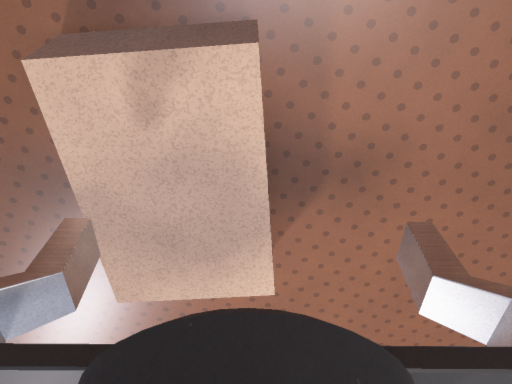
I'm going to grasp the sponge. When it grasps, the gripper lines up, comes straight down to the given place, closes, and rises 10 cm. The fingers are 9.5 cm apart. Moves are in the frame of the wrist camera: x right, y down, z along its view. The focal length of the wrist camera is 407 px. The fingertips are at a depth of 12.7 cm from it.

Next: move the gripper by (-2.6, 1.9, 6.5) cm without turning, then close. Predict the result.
It's held firmly, and lifts cleanly.

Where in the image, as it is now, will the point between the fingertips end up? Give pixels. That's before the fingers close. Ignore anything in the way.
(196, 264)

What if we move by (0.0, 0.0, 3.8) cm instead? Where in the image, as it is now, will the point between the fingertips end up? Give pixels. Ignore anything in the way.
(251, 228)

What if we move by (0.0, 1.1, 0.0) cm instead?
(249, 273)

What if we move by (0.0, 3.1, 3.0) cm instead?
(250, 309)

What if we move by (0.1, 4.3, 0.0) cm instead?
(253, 378)

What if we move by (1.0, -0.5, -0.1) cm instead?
(282, 223)
